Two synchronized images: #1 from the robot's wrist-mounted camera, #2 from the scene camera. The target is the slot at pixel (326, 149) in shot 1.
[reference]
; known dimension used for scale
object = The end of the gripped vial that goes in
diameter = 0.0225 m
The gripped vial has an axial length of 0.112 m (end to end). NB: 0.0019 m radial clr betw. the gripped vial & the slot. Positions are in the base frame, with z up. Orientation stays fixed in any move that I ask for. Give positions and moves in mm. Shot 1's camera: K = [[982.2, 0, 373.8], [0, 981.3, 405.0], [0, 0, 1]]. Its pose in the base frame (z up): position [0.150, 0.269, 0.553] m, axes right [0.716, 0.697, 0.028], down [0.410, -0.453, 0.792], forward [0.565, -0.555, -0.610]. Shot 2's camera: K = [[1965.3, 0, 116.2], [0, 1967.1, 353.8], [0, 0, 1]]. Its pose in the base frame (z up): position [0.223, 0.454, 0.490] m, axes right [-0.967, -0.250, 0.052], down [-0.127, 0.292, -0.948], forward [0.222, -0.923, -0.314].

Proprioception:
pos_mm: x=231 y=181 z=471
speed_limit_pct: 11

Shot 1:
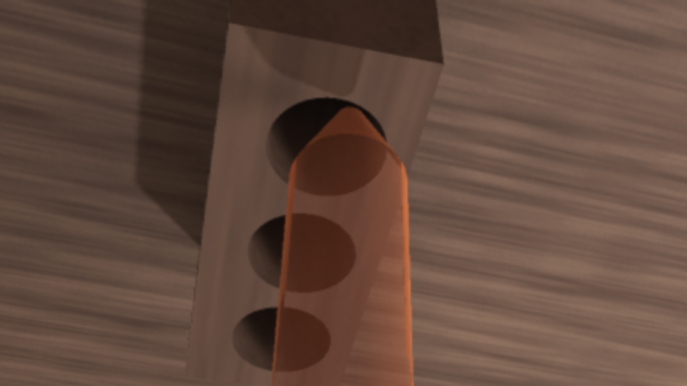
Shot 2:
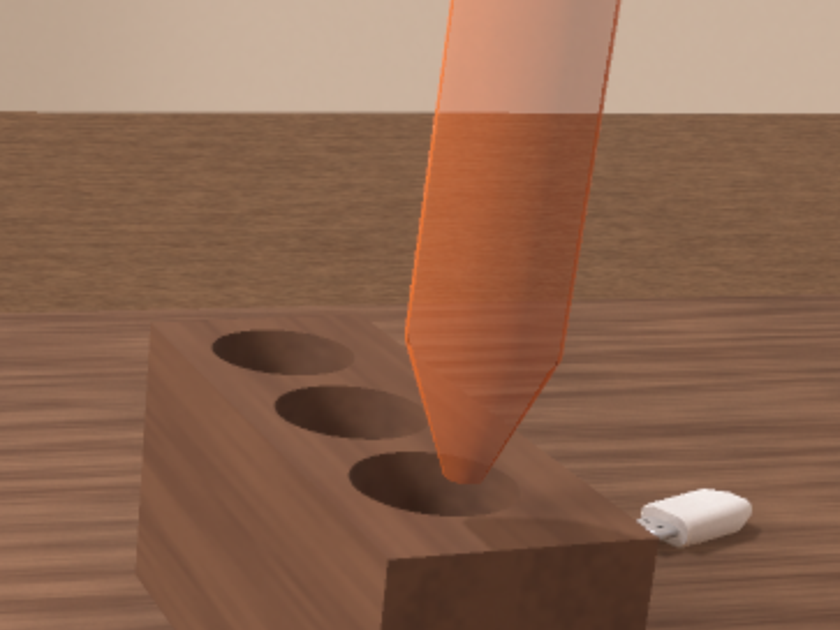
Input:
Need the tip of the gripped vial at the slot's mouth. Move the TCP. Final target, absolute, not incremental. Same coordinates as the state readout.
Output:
x=236 y=169 z=465
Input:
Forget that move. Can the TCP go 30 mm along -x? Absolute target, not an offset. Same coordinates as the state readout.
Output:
x=201 y=181 z=471
